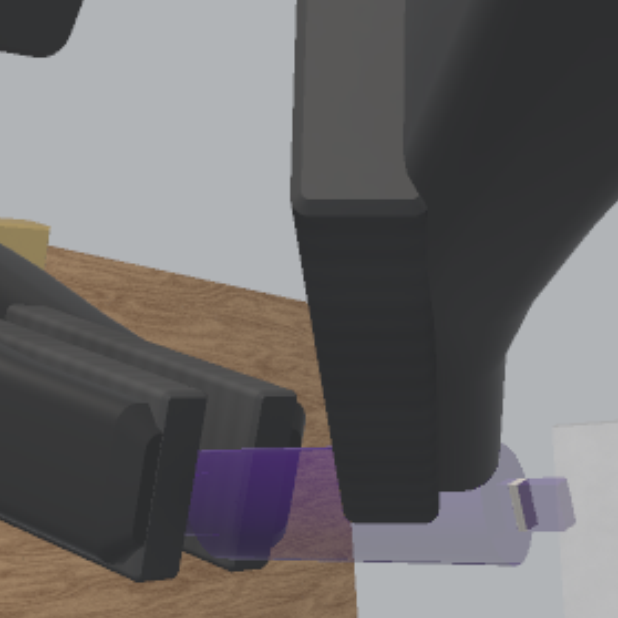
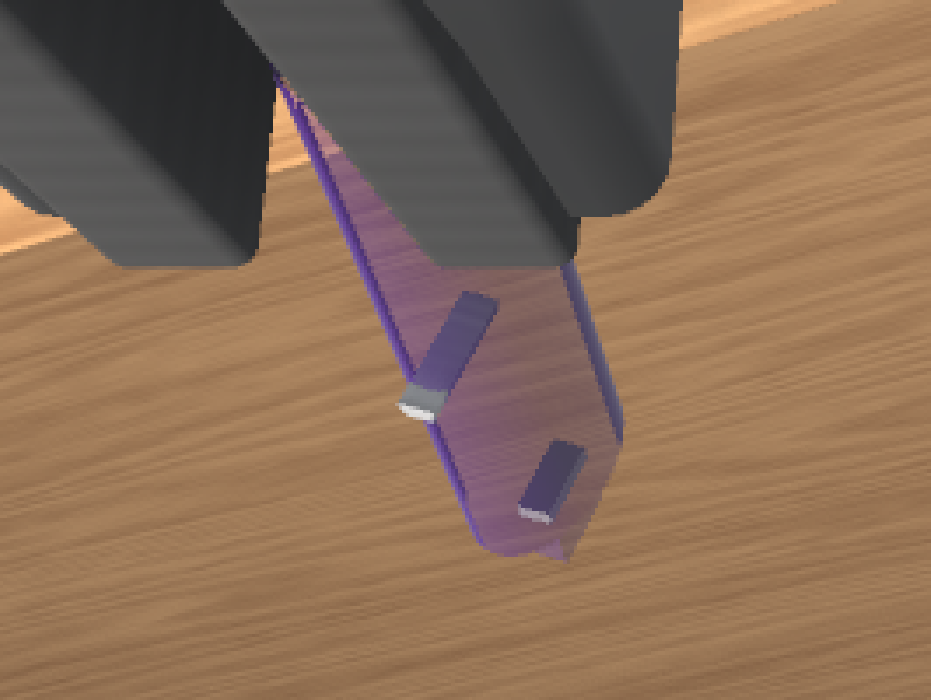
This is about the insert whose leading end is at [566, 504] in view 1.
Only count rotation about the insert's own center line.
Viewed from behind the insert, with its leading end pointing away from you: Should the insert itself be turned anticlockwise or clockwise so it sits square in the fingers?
Anticlockwise

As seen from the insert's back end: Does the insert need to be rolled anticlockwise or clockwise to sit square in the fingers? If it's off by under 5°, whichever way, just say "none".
Anticlockwise

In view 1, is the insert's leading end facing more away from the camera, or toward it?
Toward

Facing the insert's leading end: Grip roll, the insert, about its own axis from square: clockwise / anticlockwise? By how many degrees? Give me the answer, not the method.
Anticlockwise, 18°

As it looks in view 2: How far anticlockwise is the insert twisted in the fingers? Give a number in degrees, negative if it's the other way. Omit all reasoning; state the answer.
-18
